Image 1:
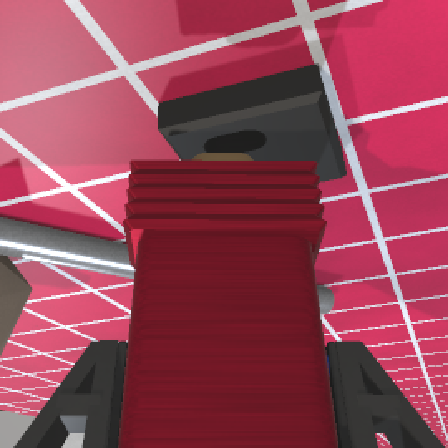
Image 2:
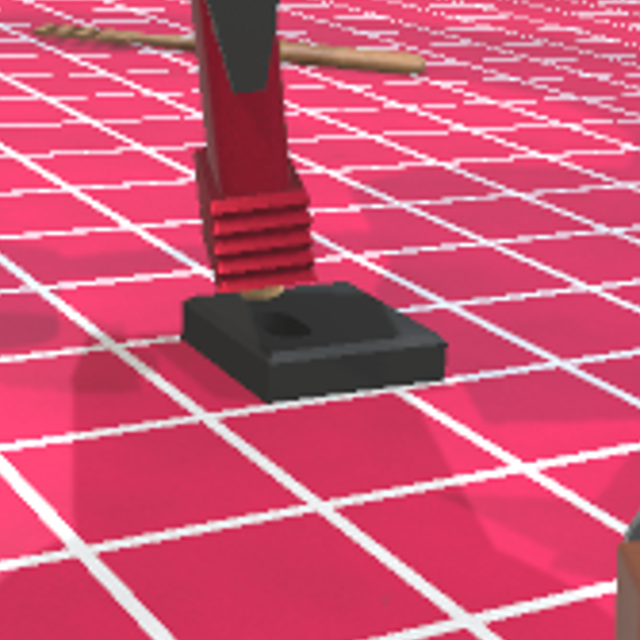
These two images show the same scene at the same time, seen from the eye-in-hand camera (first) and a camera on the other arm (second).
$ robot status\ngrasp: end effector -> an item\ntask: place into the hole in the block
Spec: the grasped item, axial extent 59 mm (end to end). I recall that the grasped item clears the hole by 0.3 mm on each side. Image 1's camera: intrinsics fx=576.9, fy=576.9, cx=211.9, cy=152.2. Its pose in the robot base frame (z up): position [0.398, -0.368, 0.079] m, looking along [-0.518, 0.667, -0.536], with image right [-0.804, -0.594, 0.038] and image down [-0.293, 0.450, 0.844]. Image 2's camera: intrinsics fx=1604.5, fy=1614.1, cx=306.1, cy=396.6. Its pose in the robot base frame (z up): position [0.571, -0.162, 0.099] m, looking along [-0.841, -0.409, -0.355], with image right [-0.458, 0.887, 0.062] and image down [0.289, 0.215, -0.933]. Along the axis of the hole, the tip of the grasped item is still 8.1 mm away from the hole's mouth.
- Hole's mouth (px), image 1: [235, 143]
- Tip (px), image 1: [222, 164]
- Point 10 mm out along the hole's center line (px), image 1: [237, 182]
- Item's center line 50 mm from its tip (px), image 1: [227, 418]
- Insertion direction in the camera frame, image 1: [-0.04, -0.84, 0.54]
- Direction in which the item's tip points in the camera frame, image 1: [0.00, -0.75, 0.66]
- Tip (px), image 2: [259, 286]
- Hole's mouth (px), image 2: [280, 324]
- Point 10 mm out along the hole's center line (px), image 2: [283, 270]
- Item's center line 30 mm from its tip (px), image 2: [242, 117]
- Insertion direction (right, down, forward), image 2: [-0.06, 0.93, 0.35]
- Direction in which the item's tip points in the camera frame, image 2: [0.08, 0.91, 0.41]
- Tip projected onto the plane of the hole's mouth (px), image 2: [257, 330]
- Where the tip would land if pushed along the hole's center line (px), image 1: [220, 132]
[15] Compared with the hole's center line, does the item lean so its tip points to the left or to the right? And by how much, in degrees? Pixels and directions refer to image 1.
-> Right, 1.4°
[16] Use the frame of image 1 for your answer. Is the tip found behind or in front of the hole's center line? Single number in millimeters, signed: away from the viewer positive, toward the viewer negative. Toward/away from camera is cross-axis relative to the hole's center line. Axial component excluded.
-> -5
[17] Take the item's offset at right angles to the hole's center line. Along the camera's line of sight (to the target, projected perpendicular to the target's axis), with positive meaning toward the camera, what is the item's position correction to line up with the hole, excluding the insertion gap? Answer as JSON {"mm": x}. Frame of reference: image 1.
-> {"mm": -5}
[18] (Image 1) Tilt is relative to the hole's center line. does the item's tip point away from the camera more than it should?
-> yes
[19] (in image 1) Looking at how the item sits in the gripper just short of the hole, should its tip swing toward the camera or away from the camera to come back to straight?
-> Its tip should swing 8.8° toward the camera.
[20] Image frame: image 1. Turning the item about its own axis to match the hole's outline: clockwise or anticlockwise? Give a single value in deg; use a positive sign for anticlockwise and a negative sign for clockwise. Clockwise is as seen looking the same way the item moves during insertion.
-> 20.2
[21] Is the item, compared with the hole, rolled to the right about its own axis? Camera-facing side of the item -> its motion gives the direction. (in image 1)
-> Yes
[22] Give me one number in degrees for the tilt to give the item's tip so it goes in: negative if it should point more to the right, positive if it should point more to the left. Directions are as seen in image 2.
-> +8.3°
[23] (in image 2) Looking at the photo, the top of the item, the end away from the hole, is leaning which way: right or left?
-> left
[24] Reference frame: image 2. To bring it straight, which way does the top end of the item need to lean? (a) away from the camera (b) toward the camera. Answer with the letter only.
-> a
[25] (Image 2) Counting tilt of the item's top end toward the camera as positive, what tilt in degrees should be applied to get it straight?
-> -3.3°
